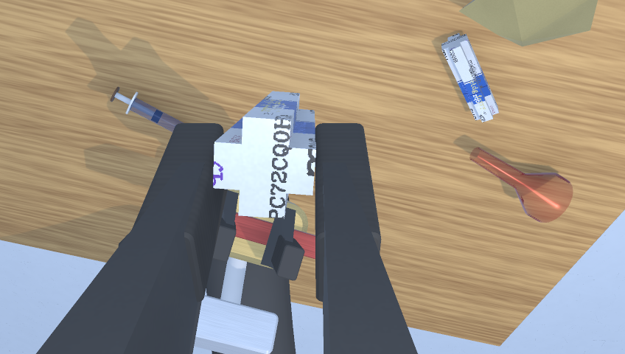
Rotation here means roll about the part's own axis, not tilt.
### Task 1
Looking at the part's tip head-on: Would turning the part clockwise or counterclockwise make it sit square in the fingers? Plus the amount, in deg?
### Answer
clockwise, 4.3°

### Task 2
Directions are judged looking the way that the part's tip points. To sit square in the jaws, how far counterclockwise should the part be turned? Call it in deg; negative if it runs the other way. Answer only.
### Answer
+4.3

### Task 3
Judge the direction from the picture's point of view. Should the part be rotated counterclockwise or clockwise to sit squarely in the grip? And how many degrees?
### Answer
counterclockwise, 4.3°

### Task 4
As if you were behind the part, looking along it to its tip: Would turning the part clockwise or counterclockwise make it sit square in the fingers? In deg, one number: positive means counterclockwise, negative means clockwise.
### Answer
+4.3
